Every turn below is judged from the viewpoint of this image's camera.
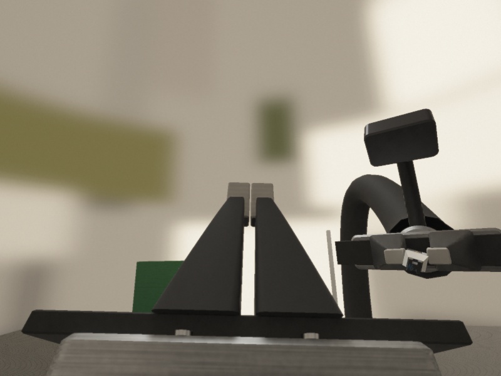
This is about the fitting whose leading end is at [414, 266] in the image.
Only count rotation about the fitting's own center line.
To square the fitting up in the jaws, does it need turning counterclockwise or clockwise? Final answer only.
counterclockwise
